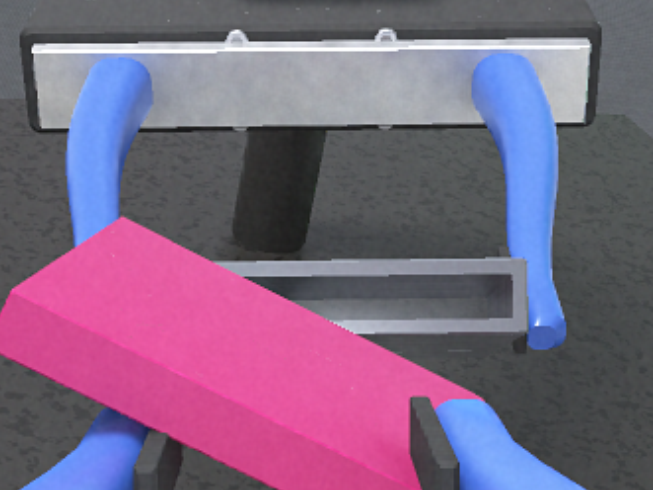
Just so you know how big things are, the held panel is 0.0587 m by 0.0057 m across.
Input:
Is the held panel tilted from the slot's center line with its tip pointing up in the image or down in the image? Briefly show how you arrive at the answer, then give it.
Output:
Tip at (295, 325)
50 mm back along its center line: (297, 387)
If it were straight, that would be at (288, 288)
The difference has a component of 98.0 px down in the image
At about 8.79 px/mm, that's 98.0 / 8.79 = 11.1 mm
Its back end leans asin(11.1 / 50) = 13° that way, so its tip points up in the image
Answer: Up

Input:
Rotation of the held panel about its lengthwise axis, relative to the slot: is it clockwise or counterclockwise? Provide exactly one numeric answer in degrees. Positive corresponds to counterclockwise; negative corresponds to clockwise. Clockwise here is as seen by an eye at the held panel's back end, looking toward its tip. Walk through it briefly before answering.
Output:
Across its tip, its midline runs from (113, 233) to (473, 414)
Matched to the slot, that would run from (93, 328) to (496, 322)
So it's rolled about 28° clockwise
Answer: -28

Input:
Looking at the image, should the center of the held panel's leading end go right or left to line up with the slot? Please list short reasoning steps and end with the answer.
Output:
Tip at (295, 325), slot at (313, 298)
Gap along the axis ≈ 5.7 mm
Pushed straight in, it lands at (296, 328)
Its miss has a component of 17.0 px left
Scale that way ≈ 6.68 px/mm
Offset = 17.0 / 6.68 = 2.5 mm
Answer: Right

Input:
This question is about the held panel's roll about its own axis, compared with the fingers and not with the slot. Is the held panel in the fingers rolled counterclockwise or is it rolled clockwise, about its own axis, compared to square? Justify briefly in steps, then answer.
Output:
Across its tip, its midline runs from (113, 233) to (473, 414)
Square in the fingers, that would run from (93, 328) to (496, 322)
So it's rolled about 28° clockwise
Answer: Clockwise

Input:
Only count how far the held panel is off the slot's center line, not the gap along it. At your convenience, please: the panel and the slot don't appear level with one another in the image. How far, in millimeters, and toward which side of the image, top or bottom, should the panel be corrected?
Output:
Toward the top, 4.5 mm

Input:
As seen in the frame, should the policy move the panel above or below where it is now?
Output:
Above

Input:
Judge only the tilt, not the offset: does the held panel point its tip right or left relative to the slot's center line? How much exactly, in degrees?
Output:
Left, 1°

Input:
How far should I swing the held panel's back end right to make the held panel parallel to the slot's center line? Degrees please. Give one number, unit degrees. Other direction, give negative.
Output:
-1

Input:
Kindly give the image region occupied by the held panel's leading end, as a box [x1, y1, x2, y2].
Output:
[105, 216, 482, 431]

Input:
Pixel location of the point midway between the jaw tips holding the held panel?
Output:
(296, 428)

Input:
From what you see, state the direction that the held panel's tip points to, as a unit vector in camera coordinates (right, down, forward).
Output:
[-0.03, -0.17, 0.98]
